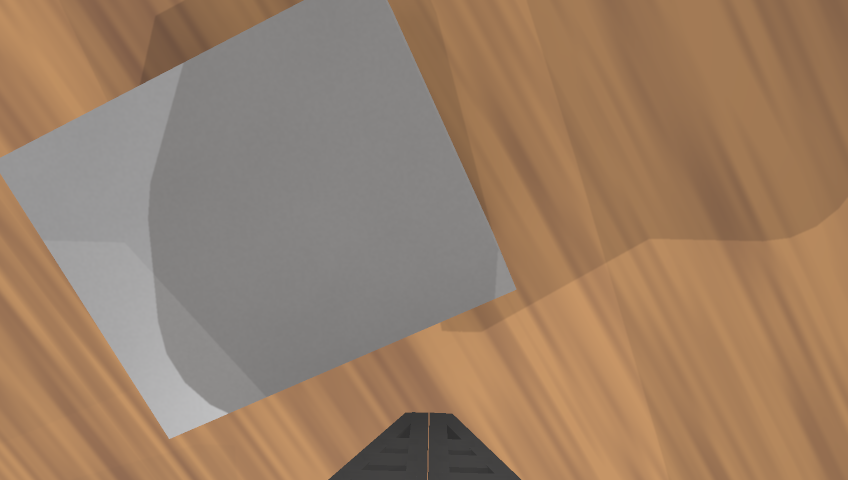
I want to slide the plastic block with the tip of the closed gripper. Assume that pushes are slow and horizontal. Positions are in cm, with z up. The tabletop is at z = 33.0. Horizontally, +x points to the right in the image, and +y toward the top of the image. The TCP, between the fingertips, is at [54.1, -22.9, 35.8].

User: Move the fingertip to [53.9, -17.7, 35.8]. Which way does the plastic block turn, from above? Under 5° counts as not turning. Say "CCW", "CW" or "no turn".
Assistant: CCW

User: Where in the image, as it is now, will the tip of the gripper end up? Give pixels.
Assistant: [415, 182]

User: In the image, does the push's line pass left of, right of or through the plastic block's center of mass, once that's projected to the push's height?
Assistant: Right of it
